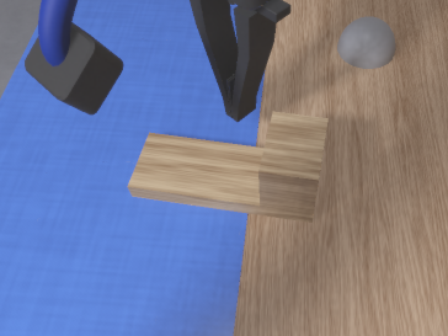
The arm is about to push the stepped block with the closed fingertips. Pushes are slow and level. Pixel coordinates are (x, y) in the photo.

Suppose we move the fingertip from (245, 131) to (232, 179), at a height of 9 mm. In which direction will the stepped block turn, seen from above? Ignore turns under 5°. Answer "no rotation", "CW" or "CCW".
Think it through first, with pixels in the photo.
In the photo, it goes mostly down.
The center of mass is at (257, 170). Projected to the push's height, it's at (257, 178).
The push's line passes left of the center of mass.
Pushing down, left of the center of mass, turns it counterclockwise.
Answer: CCW
